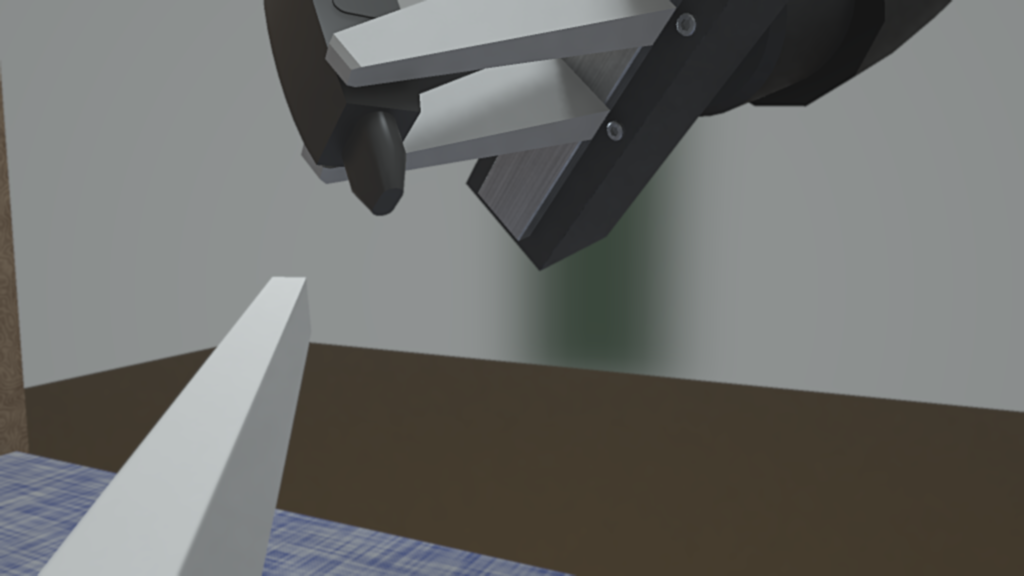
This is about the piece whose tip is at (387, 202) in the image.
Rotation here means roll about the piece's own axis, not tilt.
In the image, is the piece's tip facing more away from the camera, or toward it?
toward
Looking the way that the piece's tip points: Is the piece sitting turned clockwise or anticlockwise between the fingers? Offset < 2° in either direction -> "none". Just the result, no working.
anticlockwise
